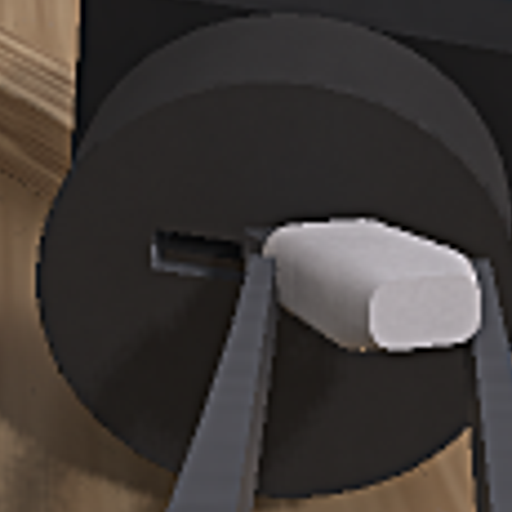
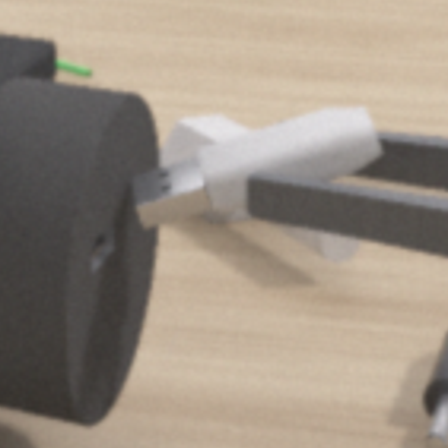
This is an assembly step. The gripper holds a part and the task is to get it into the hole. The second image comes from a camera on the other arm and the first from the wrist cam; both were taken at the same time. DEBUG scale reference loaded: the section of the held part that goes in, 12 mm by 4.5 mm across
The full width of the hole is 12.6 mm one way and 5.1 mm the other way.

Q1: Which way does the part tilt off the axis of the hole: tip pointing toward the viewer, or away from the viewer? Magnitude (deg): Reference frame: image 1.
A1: 23° away

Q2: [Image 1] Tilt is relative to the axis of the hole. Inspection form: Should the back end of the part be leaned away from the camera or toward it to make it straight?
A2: The back end should be leaned 23° away from the camera.

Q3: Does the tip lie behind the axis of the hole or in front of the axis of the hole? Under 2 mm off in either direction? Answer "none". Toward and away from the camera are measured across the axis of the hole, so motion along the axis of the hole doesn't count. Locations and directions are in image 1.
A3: In front

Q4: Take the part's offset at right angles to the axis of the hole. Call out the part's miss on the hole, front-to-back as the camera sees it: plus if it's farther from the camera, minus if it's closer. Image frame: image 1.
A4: -5.0 mm

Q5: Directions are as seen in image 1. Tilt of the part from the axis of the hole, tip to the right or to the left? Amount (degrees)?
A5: 15° left

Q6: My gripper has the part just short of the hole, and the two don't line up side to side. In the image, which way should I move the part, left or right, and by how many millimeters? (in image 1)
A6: Left, 9.5 mm

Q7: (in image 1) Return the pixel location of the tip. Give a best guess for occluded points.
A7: [295, 245]

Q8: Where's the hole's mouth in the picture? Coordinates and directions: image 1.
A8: [207, 257]

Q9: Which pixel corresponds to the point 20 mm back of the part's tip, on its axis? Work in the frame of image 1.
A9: [351, 274]

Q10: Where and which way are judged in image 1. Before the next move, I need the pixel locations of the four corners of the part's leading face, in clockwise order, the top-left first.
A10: [241, 229], [346, 221], [347, 261], [243, 270]

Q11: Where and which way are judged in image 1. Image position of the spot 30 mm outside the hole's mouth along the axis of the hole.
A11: [170, 409]

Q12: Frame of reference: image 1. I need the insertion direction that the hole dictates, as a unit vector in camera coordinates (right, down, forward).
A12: [0.05, -0.53, 0.85]

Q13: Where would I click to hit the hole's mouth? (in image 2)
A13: [103, 245]

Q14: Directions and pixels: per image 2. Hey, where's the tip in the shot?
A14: [136, 203]

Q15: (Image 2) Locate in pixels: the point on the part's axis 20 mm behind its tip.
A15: [253, 167]

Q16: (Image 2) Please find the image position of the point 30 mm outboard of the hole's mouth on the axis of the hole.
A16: [290, 278]

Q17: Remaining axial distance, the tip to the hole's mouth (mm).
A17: 2.7 mm

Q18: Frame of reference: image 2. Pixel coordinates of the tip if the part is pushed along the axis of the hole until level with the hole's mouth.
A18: [121, 200]

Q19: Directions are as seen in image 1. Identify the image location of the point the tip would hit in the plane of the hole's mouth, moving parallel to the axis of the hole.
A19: [296, 234]

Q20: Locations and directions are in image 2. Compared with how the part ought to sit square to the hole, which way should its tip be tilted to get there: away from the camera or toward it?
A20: Away from the camera
